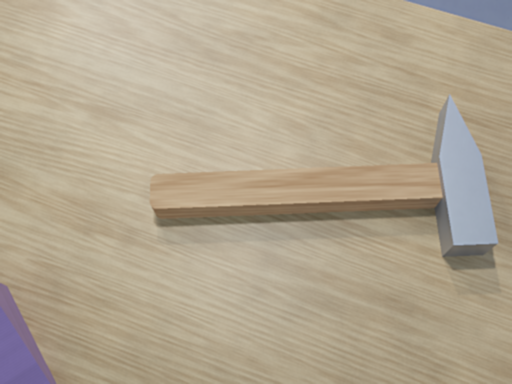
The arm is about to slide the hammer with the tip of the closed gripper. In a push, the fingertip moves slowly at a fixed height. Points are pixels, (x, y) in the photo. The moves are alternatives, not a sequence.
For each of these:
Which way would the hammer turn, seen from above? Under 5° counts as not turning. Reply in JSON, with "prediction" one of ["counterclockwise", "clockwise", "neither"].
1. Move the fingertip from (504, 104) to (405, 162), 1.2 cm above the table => {"prediction": "counterclockwise"}
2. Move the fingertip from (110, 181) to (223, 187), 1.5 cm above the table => {"prediction": "neither"}
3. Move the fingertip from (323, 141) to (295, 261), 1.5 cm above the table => {"prediction": "counterclockwise"}
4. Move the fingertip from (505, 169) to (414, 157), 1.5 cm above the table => {"prediction": "counterclockwise"}
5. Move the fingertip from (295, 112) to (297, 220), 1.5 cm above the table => {"prediction": "counterclockwise"}
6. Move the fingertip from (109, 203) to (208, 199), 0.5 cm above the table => {"prediction": "neither"}
